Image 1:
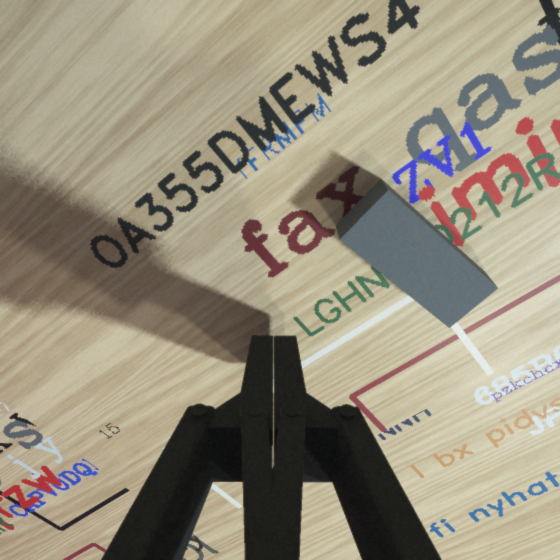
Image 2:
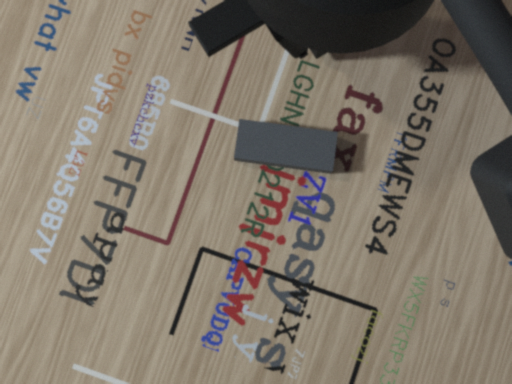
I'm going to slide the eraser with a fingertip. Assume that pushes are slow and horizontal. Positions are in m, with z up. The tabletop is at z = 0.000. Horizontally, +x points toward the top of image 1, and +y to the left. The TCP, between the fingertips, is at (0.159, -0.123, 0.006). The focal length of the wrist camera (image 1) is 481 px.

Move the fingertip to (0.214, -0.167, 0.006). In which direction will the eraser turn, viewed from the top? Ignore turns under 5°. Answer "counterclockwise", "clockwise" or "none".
clockwise
